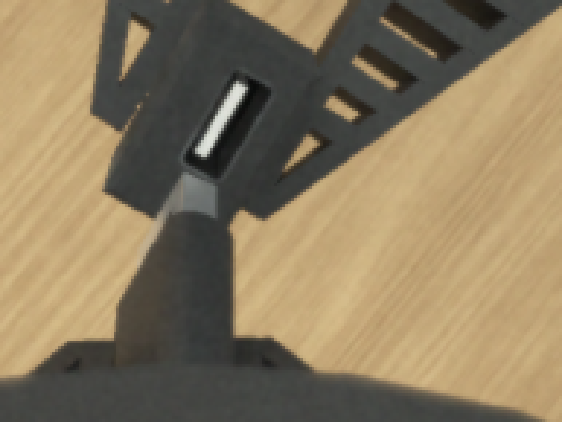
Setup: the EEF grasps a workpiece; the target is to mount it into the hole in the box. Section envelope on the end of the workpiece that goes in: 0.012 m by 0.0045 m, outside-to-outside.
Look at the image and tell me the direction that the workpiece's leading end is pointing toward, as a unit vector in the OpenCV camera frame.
[0.04, -0.62, 0.78]
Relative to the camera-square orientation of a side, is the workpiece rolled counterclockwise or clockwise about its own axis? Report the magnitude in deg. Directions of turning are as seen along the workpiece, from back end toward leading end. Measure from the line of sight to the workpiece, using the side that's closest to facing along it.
Clockwise, 24°
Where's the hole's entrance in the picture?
(227, 125)
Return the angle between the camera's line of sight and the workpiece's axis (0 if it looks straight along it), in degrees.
31°
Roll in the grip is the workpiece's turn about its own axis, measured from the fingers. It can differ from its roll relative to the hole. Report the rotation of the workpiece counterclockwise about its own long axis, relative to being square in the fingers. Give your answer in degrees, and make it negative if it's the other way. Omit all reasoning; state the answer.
-27
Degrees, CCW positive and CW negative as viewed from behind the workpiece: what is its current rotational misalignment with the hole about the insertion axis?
3°
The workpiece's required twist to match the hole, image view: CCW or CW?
CW
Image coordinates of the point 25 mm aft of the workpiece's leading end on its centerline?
(170, 343)
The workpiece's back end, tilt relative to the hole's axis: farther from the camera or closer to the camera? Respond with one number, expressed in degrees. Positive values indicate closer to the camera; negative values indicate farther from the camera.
-13
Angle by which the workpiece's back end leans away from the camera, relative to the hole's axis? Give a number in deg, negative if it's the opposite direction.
13
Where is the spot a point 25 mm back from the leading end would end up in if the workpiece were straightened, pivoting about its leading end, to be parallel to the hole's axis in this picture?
(170, 294)
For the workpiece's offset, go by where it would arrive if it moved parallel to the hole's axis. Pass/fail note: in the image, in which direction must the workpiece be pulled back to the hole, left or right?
Right
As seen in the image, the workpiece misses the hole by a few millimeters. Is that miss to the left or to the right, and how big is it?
To the left, 5.4 mm
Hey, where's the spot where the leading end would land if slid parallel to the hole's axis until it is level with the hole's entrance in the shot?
(178, 201)
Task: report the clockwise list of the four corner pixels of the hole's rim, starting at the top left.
(235, 68), (273, 90), (218, 181), (181, 160)
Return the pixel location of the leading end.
(177, 218)
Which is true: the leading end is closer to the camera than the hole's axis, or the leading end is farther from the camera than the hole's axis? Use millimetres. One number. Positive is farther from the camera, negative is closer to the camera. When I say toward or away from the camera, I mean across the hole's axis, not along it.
9.4
